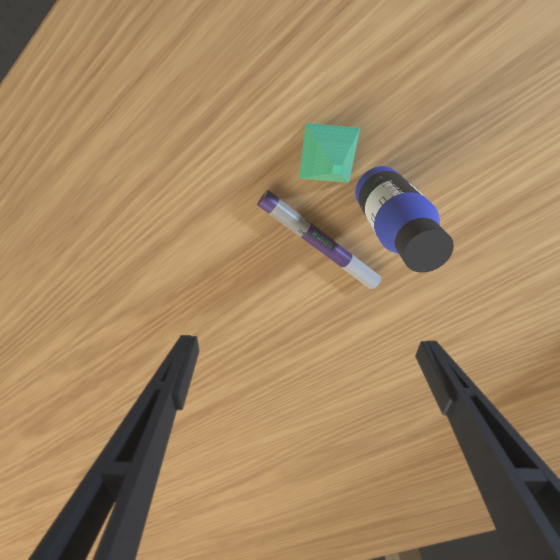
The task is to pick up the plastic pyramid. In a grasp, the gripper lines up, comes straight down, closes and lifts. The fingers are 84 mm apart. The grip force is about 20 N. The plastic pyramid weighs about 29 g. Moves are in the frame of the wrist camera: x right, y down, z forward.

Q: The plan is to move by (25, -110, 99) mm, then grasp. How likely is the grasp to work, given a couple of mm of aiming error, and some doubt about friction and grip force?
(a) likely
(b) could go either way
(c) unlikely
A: b
